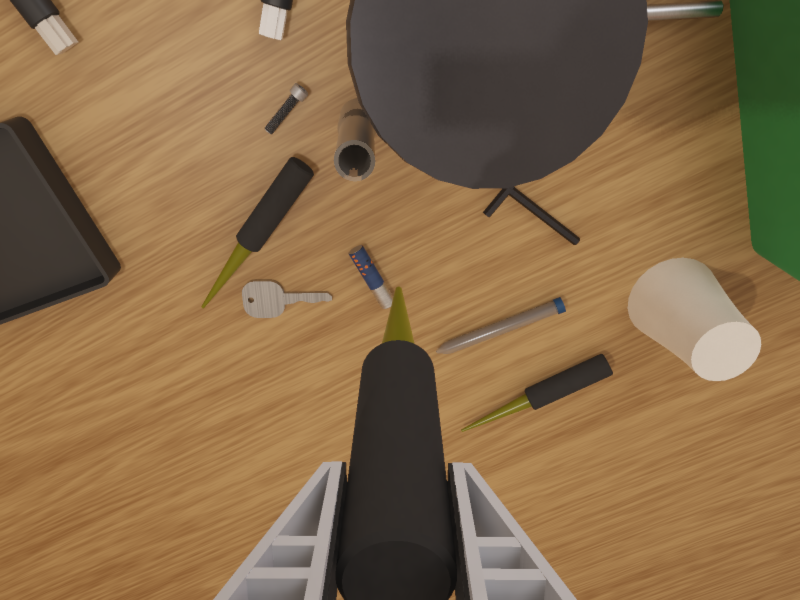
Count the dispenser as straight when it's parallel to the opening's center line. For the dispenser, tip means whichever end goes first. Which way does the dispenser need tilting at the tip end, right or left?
Left
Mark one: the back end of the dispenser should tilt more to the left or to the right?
right
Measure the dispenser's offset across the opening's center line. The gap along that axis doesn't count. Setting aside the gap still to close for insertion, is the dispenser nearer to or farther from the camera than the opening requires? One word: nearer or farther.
farther
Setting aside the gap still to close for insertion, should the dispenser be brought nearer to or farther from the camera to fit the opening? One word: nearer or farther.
nearer
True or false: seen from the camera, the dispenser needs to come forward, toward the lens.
True
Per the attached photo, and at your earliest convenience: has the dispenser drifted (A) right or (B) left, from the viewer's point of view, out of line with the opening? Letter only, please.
A
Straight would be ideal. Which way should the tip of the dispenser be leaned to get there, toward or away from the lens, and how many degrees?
Toward the lens, 6°
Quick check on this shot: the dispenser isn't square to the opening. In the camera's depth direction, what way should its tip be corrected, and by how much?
Toward the camera, 6°
